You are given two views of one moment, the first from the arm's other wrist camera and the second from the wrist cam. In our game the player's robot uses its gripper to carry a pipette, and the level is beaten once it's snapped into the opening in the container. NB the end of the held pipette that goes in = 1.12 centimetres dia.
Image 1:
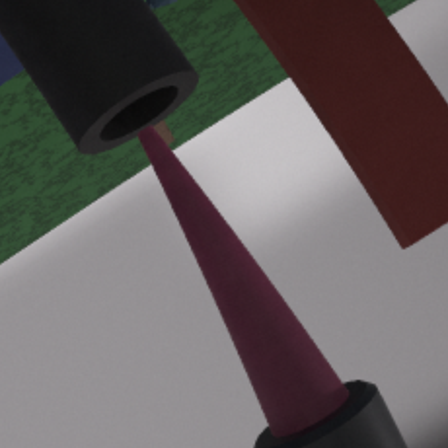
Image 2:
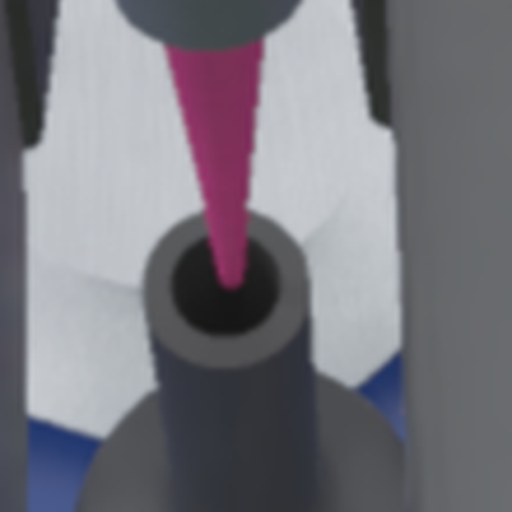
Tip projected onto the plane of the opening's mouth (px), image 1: (134, 115)
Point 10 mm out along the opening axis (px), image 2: (220, 230)
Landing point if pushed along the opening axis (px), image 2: (232, 289)
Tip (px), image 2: (231, 277)
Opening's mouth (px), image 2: (225, 283)
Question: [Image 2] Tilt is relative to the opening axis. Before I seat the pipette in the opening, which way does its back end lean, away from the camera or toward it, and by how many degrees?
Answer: Away from the camera, by 7 degrees.
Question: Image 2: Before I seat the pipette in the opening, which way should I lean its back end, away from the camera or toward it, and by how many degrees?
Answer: Toward the camera, by 7 degrees.
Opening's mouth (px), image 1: (139, 113)
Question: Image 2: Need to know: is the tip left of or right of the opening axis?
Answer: Right
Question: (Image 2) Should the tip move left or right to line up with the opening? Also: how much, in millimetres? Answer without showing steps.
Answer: 1 mm left
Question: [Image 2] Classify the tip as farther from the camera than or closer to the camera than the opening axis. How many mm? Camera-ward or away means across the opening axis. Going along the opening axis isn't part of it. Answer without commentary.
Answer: 1 mm closer
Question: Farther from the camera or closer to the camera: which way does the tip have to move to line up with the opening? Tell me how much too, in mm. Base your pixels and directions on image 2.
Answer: 1 mm farther
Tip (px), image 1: (144, 130)
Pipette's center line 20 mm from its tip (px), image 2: (222, 144)
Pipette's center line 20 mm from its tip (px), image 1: (228, 267)
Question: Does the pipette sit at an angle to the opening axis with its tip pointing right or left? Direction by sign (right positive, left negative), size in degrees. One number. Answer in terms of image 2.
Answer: -1
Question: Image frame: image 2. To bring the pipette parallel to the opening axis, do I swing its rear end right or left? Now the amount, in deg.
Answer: 1° left
